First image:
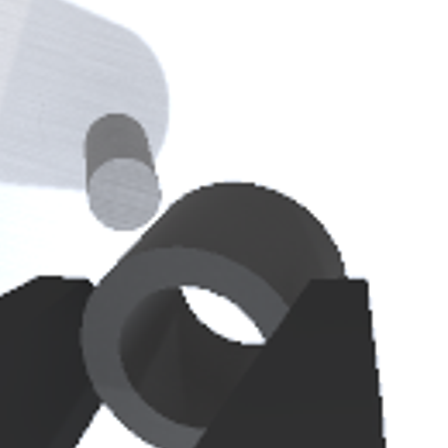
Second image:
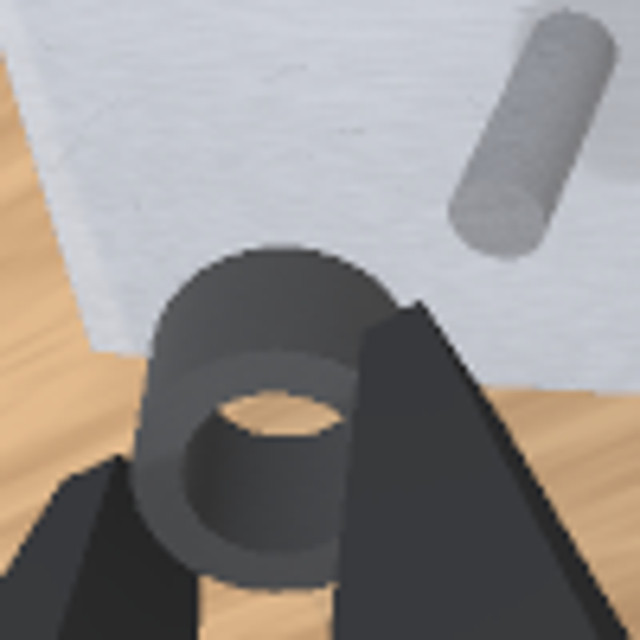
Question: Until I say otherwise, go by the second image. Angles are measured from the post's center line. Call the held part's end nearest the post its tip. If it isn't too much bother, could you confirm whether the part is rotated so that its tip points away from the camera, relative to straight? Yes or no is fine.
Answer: Yes
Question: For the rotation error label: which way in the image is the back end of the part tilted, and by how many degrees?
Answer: Right, 12.0°
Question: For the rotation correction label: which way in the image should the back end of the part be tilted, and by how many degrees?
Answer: Left, 12.0°
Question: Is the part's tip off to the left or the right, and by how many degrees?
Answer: The left, 12.0°
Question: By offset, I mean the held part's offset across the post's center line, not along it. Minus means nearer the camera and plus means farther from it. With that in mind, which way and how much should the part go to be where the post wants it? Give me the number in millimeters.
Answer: -5.7 mm
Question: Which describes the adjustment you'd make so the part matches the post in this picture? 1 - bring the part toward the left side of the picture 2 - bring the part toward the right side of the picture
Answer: 2
